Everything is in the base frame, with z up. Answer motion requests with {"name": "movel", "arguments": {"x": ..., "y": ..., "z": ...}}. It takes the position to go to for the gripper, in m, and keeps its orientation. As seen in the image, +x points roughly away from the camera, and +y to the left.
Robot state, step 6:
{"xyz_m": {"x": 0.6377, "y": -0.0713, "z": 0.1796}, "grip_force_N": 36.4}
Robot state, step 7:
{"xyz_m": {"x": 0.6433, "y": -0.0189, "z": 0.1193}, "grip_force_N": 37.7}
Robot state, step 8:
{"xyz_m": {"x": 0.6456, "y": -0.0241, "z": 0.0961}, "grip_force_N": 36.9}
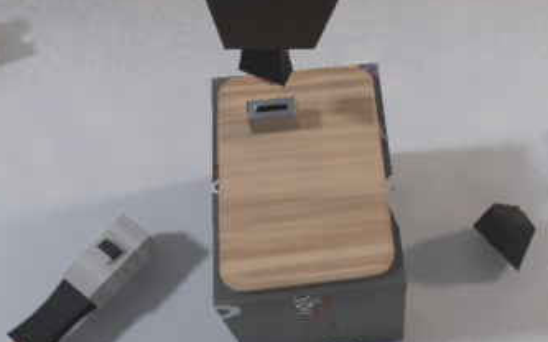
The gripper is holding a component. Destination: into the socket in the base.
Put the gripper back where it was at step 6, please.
{"name": "movel", "arguments": {"x": 0.6377, "y": -0.0713, "z": 0.1796}}

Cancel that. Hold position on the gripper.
{"name": "movel", "arguments": {"x": 0.6456, "y": -0.0241, "z": 0.0961}}

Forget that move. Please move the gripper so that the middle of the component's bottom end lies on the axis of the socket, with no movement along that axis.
{"name": "movel", "arguments": {"x": 0.6440, "y": -0.0241, "z": 0.0961}}
